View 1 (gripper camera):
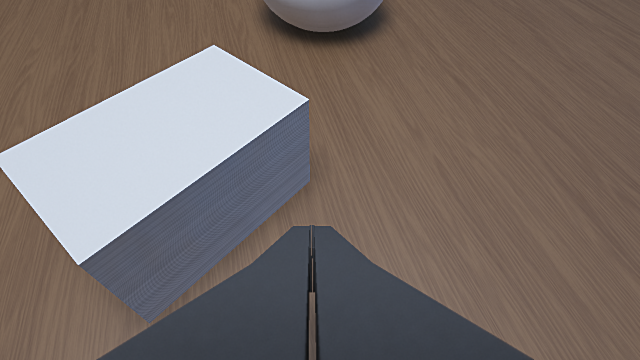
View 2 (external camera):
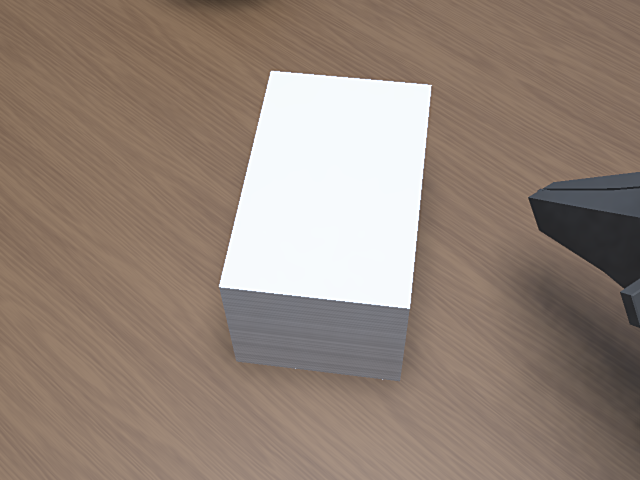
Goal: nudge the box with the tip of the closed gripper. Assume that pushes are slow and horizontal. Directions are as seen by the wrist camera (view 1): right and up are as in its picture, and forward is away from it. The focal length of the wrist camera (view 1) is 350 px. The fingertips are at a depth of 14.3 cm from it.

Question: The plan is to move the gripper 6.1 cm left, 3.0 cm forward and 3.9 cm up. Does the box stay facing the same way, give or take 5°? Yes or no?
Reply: Yes
